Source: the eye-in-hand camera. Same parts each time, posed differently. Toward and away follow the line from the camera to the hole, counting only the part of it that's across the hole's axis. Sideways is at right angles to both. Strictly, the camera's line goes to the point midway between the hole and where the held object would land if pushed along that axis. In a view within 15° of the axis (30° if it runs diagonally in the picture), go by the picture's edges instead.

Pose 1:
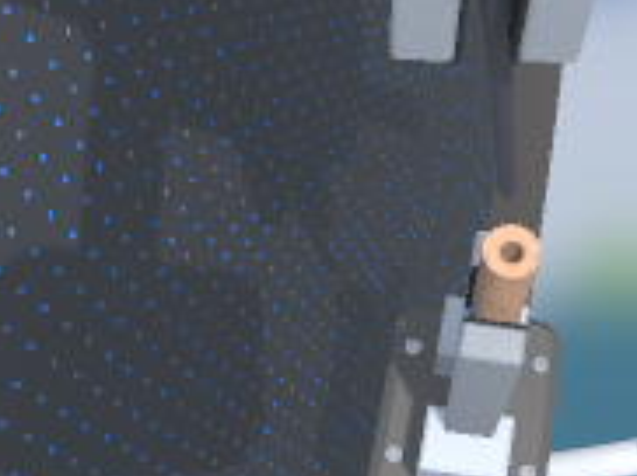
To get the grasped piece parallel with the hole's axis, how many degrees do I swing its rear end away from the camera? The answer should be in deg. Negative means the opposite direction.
0
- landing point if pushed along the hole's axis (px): [497, 248]
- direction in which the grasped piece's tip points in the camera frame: [0.14, 0.61, 0.78]
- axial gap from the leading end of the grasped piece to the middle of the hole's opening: 19.2 mm

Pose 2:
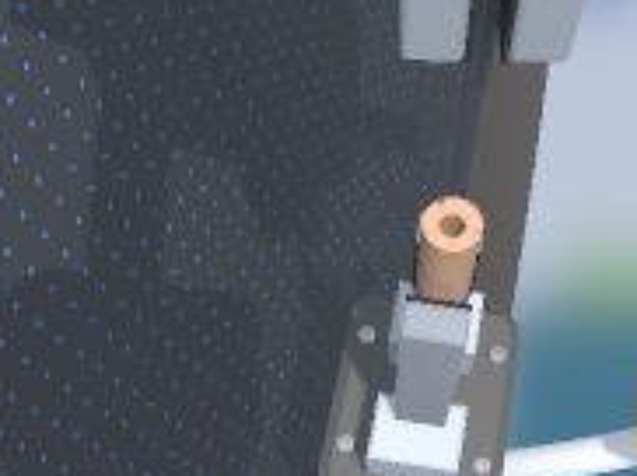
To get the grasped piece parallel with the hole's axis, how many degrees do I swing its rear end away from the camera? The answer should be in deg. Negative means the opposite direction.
0
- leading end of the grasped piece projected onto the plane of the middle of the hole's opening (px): [452, 224]
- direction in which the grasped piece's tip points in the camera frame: [-0.01, 0.59, 0.80]
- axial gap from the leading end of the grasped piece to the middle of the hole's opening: 10.9 mm

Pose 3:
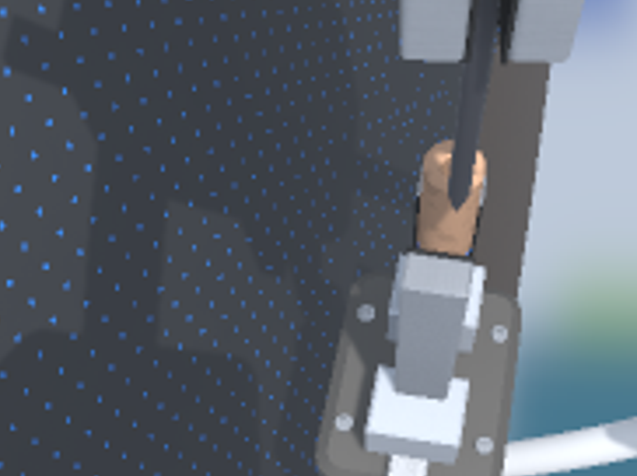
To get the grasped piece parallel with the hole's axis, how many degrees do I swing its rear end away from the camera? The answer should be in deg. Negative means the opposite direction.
-2
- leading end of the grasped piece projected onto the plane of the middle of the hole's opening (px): [455, 217]
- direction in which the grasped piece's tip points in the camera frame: [-0.01, 0.65, 0.76]
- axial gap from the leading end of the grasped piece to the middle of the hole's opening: 2.4 mm

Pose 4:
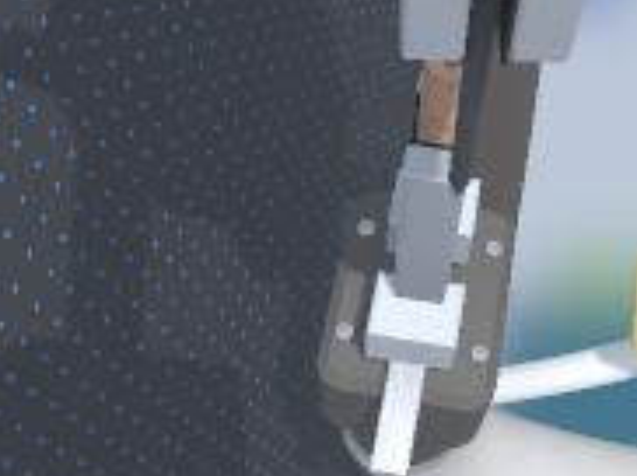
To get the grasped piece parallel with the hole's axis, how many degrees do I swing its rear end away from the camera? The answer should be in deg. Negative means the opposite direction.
0
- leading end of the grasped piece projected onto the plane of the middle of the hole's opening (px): [456, 199]
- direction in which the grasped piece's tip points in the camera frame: [-0.01, 0.59, 0.80]
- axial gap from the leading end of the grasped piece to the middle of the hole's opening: 1.5 mm

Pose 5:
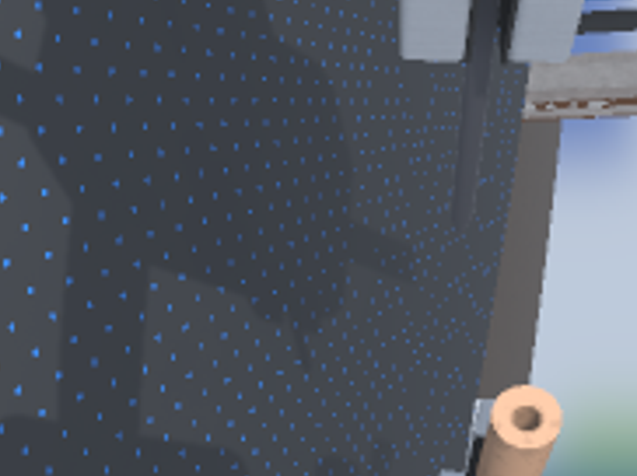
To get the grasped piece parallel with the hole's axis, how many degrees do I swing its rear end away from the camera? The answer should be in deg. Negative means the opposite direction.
0
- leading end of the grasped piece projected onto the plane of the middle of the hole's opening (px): [455, 262]
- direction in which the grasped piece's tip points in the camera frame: [-0.01, 0.73, 0.69]
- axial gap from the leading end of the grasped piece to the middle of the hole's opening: 7.8 mm

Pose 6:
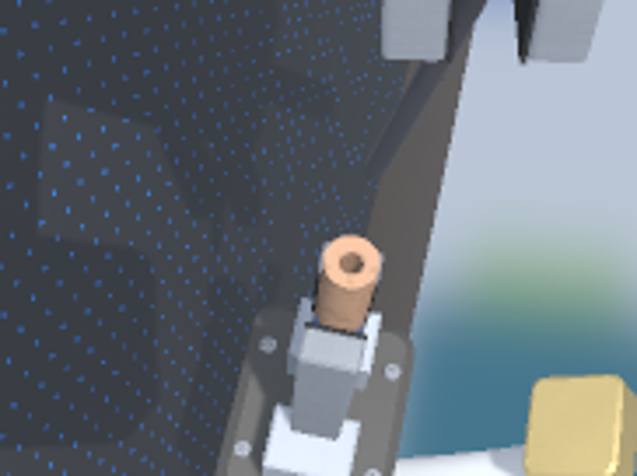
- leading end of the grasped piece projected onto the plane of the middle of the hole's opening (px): [353, 247]
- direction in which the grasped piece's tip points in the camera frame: [-0.27, 0.55, 0.79]
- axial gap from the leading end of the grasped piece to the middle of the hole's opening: 26.4 mm

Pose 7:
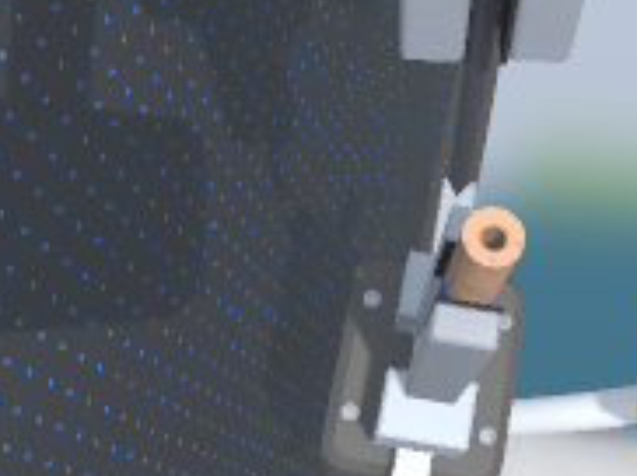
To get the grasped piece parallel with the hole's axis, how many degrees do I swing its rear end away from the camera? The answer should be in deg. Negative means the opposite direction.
-5
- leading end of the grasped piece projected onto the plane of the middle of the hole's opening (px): [453, 204]
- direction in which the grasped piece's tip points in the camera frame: [-0.01, 0.59, 0.80]
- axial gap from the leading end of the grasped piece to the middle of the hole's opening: 4.3 mm
